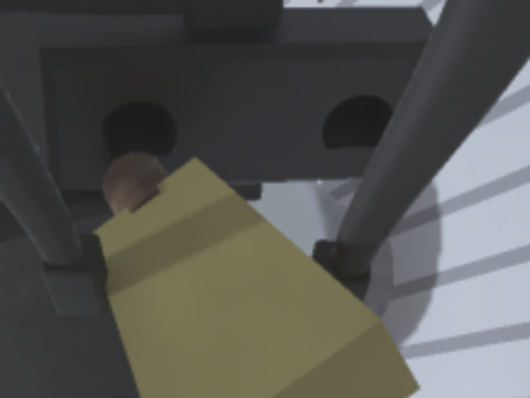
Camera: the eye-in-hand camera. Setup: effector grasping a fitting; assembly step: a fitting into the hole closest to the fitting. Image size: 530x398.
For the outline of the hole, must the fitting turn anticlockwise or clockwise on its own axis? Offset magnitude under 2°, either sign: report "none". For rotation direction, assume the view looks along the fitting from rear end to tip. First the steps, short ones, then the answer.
Across its tip, its midline runs from (108, 200) to (159, 163)
Matched to the hole, that would run from (103, 186) to (163, 177)
So it's rolled about 31° anticlockwise
So: Clockwise
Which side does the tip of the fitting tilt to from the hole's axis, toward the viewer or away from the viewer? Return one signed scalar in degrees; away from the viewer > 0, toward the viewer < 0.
8
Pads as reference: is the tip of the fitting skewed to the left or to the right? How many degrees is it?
Left, 22°
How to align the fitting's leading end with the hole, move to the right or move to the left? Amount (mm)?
Right, 2.5 mm
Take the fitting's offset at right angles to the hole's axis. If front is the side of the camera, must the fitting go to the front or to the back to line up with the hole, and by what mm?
To the front, 7.9 mm.
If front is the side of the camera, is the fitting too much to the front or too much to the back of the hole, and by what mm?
Too much to the back, 7.9 mm.
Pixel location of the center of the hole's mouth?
(139, 135)
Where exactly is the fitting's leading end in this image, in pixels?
(133, 181)
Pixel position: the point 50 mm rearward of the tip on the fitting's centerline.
(225, 320)
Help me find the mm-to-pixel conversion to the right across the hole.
5.2
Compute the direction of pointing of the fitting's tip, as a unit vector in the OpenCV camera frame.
[-0.36, -0.59, 0.73]
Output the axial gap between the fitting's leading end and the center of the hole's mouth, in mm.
3.7 mm
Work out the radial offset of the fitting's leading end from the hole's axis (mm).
8.3 mm
